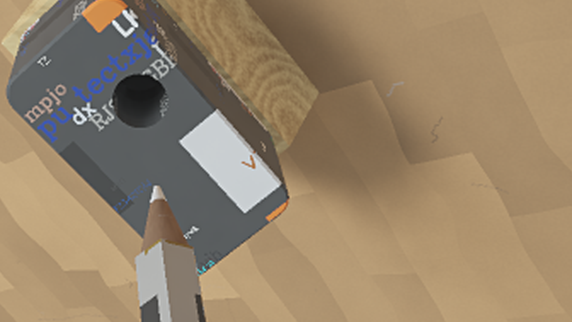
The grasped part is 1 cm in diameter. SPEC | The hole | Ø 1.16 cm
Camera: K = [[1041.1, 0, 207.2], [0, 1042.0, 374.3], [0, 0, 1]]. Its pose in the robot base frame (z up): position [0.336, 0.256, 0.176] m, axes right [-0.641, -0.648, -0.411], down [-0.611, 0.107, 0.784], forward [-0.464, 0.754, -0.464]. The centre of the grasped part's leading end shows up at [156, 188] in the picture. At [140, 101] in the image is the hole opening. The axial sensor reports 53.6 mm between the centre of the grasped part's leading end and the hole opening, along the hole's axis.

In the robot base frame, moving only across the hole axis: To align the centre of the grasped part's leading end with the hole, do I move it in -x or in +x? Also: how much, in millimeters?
-x, 1.8 mm
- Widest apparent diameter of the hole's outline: 56 px
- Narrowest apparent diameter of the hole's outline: 54 px
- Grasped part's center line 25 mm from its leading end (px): [169, 282]

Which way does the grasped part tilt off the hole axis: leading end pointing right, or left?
Left

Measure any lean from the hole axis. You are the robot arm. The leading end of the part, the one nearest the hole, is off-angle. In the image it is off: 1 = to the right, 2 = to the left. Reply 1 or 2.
2

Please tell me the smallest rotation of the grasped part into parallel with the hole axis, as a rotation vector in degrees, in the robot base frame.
[4, 7, 5]
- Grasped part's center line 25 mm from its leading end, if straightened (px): [160, 260]

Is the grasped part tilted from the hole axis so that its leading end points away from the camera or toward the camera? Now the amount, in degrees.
Toward, 8.9°
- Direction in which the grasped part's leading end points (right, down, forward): [-0.11, -0.68, 0.72]

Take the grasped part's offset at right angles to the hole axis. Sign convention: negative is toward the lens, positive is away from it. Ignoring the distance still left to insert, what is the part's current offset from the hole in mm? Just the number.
-4.5

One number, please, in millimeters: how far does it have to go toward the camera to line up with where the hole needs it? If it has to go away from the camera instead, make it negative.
-4.5 mm

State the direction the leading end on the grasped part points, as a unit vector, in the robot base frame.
[0.15, 0.54, -0.83]
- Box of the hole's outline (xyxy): [112, 73, 167, 128]
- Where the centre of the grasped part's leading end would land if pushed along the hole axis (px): [152, 79]
